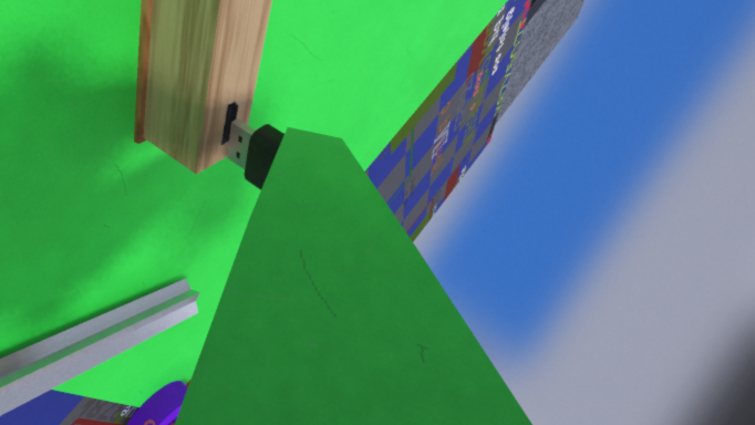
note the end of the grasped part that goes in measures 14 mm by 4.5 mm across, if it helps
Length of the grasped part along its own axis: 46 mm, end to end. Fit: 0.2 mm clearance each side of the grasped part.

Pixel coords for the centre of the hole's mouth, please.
(230, 122)

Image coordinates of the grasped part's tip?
(233, 137)

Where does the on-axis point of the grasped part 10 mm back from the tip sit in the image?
(258, 153)

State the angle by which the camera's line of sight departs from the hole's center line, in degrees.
60°

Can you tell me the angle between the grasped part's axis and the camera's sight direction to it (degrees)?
61°

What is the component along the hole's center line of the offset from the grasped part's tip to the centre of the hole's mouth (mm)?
2.5 mm

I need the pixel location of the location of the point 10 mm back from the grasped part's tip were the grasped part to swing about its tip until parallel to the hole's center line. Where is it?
(258, 153)

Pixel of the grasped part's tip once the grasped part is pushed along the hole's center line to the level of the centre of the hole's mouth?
(227, 133)

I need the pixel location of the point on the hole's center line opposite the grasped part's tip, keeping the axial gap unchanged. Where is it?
(236, 126)

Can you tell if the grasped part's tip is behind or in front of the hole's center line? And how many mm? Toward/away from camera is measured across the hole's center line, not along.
behind, 2.2 mm

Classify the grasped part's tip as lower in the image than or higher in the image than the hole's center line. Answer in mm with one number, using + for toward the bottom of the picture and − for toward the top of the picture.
3.2

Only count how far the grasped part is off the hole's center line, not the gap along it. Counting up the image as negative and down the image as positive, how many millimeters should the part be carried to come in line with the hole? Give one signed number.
-3.2 mm

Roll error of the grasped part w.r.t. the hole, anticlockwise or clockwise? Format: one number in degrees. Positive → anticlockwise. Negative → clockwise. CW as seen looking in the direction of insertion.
4

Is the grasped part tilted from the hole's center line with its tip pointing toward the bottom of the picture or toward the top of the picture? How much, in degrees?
up, 1°
